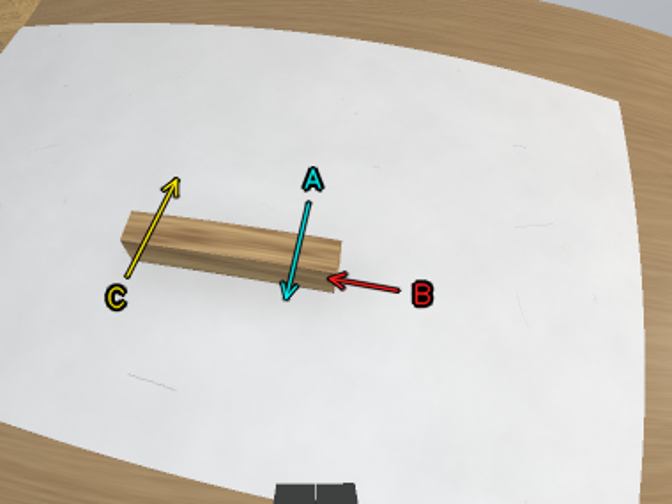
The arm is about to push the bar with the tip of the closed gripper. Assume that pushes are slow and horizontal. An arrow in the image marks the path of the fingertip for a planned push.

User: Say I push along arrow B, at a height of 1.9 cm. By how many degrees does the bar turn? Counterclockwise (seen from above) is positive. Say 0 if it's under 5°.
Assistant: 0
